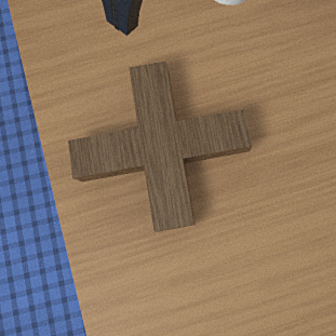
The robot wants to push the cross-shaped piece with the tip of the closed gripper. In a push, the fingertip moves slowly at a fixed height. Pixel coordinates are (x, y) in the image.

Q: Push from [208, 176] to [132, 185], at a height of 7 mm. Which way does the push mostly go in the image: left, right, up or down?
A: left

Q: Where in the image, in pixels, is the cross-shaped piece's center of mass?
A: [162, 146]

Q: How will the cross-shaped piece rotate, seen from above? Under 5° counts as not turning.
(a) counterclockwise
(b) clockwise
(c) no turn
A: b
